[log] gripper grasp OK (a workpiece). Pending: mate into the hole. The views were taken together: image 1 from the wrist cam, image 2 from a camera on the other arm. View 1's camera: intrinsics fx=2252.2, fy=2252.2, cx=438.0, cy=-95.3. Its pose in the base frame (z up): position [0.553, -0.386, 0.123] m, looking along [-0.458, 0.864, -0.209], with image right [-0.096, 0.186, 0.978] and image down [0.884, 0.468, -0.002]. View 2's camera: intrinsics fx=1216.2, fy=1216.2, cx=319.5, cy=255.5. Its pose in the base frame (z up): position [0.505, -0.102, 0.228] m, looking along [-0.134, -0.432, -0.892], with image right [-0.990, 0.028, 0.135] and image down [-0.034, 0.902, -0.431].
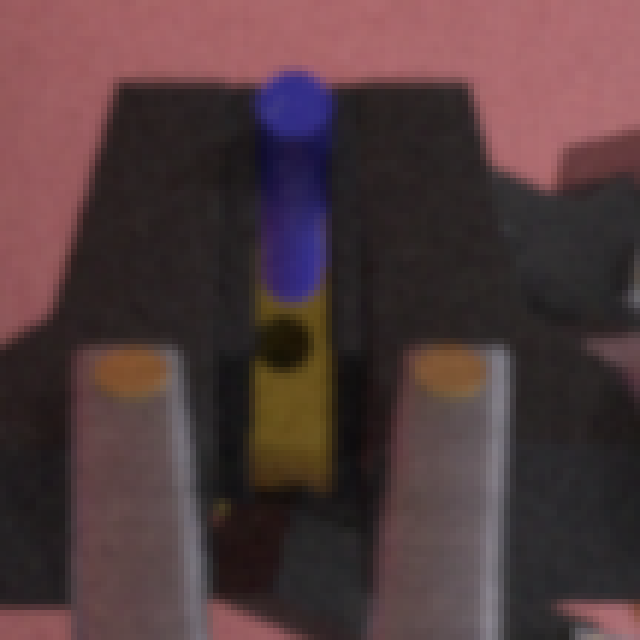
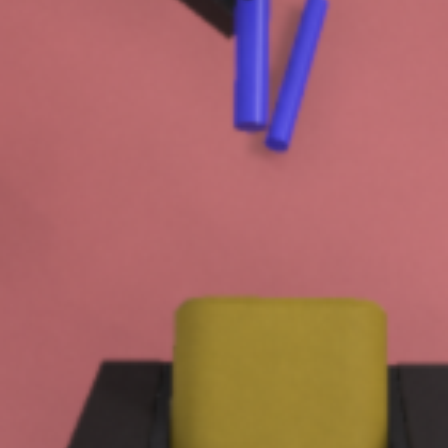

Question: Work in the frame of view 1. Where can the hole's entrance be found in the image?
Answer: (283, 343)
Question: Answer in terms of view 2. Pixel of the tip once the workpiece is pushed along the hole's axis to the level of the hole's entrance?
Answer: (247, 317)
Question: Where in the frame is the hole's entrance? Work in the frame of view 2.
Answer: (260, 318)
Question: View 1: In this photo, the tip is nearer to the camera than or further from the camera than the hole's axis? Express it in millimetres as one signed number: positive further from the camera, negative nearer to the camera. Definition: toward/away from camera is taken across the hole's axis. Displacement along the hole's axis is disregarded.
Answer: -2.1
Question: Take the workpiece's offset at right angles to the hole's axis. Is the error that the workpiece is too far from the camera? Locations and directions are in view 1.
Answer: No
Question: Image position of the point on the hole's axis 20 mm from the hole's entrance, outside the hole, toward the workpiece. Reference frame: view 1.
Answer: (284, 283)
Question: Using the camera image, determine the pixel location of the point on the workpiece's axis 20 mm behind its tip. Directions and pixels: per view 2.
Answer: (252, 4)
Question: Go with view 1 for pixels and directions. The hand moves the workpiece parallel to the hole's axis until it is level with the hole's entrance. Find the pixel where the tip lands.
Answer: (289, 364)
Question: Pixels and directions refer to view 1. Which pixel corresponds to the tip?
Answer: (291, 273)
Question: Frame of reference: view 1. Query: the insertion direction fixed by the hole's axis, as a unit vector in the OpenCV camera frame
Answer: [-0.06, 0.45, 0.89]
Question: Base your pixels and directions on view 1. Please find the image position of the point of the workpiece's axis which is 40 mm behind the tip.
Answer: (294, 104)
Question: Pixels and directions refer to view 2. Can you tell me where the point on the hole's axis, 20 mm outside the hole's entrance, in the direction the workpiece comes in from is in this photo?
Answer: (262, 189)
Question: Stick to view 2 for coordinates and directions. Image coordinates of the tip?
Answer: (250, 127)
